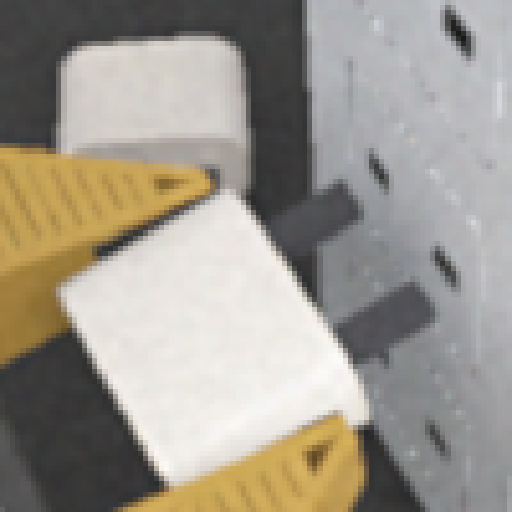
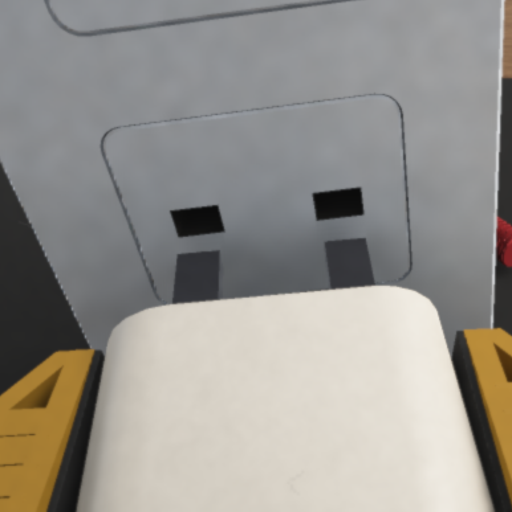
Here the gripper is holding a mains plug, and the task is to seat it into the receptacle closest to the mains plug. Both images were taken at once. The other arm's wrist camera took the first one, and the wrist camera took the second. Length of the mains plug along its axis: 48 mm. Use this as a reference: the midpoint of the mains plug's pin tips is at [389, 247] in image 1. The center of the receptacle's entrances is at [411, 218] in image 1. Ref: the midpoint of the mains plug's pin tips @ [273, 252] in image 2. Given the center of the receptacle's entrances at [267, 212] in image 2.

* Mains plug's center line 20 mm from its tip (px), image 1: [280, 312]
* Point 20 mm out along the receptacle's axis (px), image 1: [295, 264]
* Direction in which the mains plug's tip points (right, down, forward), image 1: [0.85, -0.51, 0.12]
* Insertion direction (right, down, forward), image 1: [0.90, -0.36, 0.25]
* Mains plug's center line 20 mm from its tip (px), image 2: [279, 368]
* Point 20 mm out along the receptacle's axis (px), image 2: [260, 301]
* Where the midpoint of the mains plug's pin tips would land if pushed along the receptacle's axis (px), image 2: [274, 236]
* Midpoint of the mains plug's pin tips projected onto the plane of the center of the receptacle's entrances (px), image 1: [411, 238]
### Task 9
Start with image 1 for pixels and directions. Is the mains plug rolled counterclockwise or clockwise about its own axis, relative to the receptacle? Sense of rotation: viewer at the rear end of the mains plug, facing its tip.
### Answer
Clockwise
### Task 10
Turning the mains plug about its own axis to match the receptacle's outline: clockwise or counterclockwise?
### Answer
Counterclockwise
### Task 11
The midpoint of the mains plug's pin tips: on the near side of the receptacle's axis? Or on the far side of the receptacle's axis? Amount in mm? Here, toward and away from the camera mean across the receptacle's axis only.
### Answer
Far side, 4 mm
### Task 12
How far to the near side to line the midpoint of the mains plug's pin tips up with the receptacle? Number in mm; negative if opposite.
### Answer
4
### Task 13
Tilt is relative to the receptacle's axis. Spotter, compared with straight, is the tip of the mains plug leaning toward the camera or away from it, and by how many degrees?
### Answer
Toward the camera, 8°
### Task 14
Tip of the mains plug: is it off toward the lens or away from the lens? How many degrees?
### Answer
Toward the lens, 8°
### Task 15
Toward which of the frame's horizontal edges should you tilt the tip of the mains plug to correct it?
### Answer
Toward the bottom edge
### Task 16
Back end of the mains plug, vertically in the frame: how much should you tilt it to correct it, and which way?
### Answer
9°, up
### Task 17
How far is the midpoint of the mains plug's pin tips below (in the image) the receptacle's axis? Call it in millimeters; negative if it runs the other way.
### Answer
3
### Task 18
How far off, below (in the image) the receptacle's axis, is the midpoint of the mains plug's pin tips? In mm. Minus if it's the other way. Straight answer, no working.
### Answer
3
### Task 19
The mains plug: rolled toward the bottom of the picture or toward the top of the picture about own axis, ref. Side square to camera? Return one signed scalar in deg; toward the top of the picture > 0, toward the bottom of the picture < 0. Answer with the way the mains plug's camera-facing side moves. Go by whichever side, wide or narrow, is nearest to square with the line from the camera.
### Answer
28
